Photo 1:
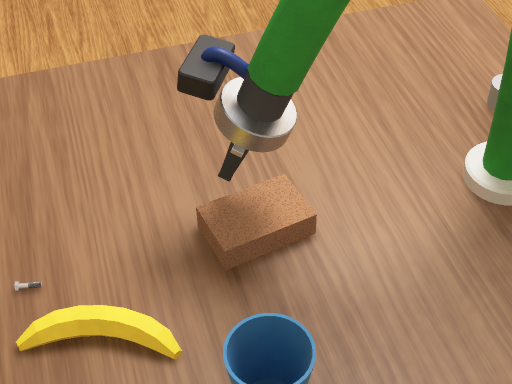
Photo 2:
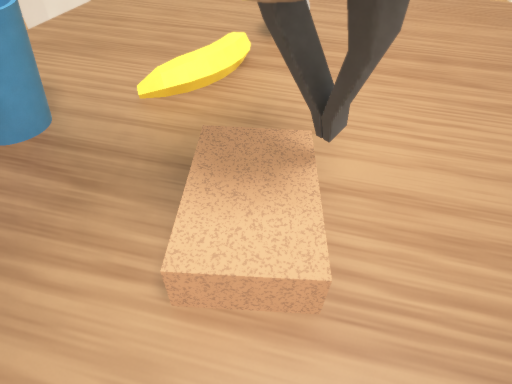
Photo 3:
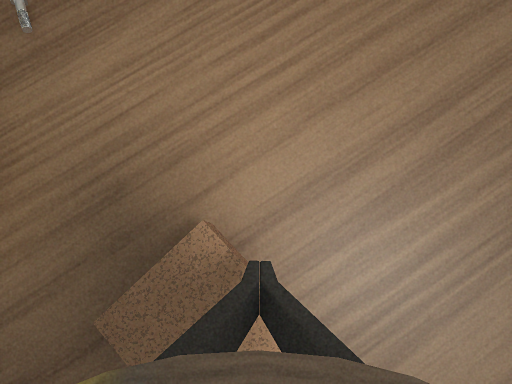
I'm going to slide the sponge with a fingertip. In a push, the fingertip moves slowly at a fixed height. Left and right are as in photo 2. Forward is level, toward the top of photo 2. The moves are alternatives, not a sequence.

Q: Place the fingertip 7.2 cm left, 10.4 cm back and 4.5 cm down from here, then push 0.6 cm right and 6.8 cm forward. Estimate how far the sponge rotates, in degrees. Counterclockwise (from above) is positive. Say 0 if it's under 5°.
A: -15

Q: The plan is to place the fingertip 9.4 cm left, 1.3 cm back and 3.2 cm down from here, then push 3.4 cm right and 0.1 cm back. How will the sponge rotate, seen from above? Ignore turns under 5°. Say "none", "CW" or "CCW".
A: none

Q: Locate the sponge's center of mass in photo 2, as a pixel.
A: (252, 205)

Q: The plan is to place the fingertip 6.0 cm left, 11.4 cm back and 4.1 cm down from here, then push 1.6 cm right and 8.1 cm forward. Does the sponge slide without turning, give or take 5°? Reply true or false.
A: true

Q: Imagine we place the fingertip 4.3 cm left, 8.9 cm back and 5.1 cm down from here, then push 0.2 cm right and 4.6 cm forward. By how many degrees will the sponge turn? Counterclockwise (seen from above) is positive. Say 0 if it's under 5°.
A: 0

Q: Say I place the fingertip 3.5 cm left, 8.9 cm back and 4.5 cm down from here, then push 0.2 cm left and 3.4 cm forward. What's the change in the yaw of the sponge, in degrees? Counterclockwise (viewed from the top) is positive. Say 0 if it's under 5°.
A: 0

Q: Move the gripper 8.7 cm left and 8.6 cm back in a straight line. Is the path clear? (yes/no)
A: yes

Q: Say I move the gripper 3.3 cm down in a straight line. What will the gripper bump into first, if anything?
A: The sponge

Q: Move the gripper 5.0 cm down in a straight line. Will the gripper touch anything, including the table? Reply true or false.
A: true

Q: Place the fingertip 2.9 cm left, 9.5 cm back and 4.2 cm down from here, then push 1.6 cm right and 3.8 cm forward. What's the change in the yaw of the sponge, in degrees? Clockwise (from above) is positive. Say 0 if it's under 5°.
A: -13

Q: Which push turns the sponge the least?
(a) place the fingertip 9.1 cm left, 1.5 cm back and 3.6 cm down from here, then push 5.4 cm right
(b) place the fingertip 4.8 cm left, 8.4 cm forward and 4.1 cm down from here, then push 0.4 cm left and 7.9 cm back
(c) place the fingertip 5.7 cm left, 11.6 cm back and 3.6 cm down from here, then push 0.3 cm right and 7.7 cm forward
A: (a)
